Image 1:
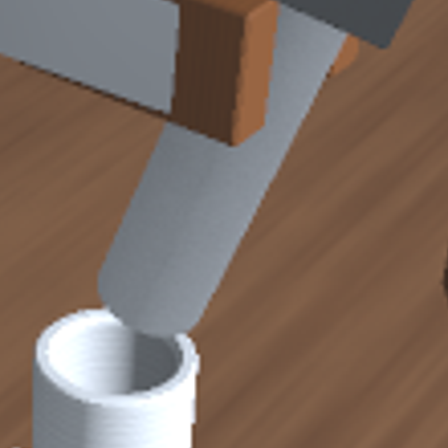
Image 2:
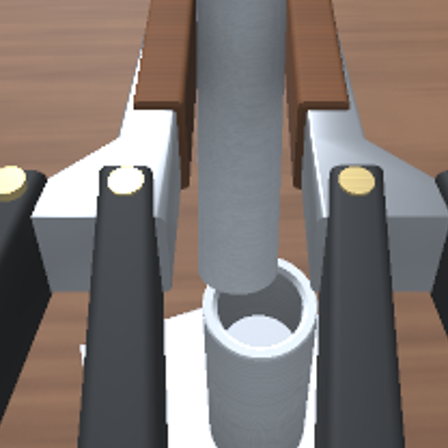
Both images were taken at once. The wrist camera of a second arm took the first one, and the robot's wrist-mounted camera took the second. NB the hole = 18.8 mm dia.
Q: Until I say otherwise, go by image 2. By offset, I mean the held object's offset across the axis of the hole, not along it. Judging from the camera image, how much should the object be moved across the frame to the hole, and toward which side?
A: 4.9 mm toward the right
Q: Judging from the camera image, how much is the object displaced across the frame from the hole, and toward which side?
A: 4.9 mm toward the left
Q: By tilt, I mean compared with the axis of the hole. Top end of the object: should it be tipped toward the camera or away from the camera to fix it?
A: toward
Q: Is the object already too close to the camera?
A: No
